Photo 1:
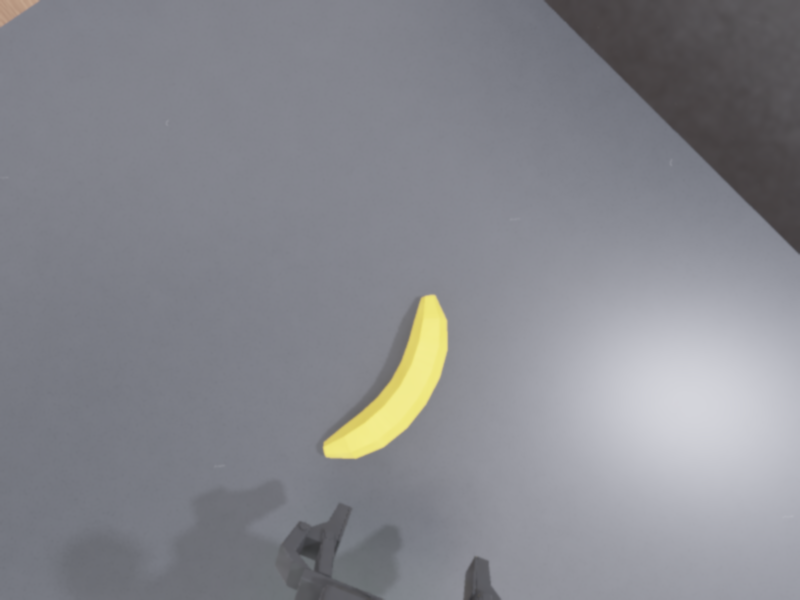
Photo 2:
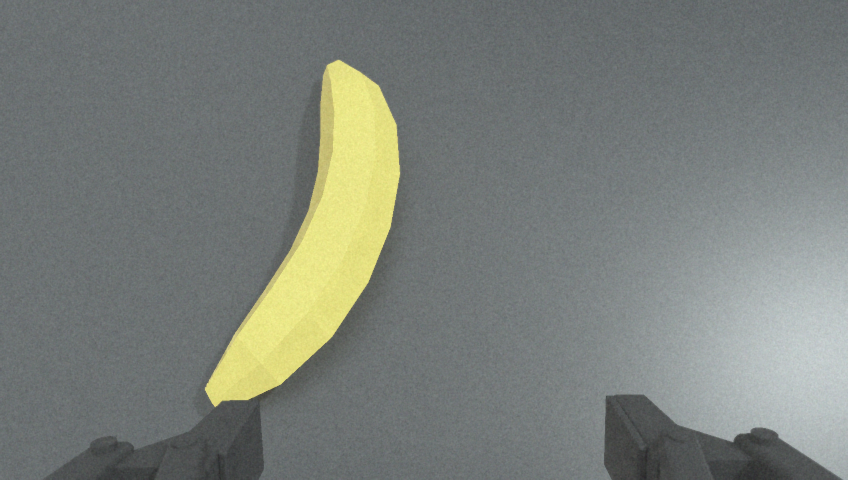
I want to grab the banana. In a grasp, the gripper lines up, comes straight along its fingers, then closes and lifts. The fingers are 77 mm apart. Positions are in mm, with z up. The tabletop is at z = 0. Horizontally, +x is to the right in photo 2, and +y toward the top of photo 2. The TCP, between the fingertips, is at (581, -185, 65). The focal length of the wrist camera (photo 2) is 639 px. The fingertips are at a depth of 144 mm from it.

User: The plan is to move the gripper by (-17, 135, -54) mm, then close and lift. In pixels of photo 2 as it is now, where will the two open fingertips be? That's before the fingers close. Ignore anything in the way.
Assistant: (290, 99) and (487, 94)

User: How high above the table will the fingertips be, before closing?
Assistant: 11 mm

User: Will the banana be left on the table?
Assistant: No.

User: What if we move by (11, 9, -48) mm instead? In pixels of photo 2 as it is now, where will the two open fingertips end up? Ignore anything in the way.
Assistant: (344, 427) and (602, 424)

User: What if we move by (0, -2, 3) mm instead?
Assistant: (259, 439) and (609, 434)

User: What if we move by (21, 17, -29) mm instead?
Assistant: (370, 384) and (648, 380)

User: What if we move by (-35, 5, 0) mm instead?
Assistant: (113, 410) and (446, 405)
